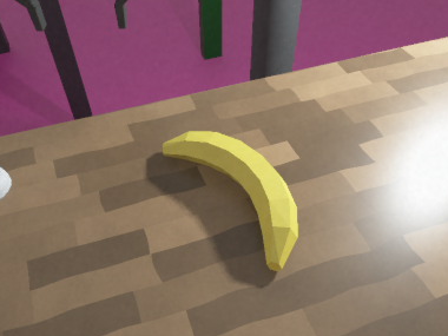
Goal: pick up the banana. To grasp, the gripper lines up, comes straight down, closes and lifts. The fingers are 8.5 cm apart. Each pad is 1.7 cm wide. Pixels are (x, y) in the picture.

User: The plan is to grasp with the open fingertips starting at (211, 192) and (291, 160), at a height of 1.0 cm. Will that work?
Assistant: Yes
